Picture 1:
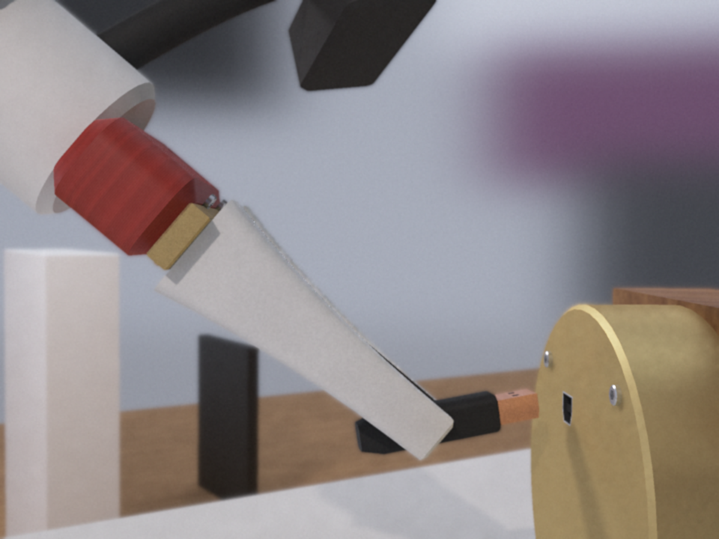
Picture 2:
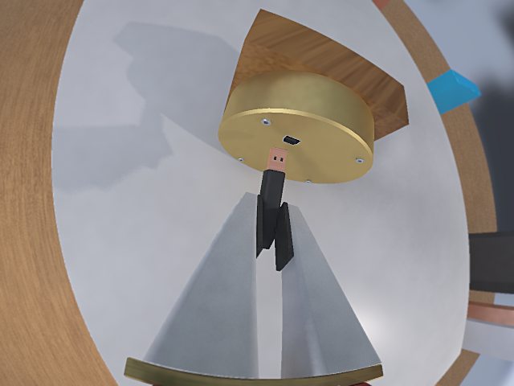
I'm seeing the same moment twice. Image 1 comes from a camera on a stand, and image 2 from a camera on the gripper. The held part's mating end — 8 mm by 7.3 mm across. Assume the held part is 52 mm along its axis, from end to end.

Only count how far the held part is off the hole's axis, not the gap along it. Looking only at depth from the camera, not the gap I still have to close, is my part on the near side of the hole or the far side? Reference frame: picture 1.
It's on the far side.
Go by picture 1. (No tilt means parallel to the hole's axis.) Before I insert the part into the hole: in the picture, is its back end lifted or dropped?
Dropped
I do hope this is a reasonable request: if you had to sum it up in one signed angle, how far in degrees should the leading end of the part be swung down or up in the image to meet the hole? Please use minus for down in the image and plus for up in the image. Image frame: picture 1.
-10°
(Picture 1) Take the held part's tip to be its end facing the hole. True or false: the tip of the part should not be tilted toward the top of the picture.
True
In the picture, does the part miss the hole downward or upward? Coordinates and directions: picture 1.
It misses upward in the picture.
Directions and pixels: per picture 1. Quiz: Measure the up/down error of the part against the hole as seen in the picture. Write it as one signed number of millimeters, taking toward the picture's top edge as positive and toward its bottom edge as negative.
+1.6 mm
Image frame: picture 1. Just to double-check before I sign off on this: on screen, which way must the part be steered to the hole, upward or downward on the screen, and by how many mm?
Downward, 1.6 mm
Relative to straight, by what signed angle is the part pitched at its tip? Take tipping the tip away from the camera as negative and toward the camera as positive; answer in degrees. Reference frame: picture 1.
-5°
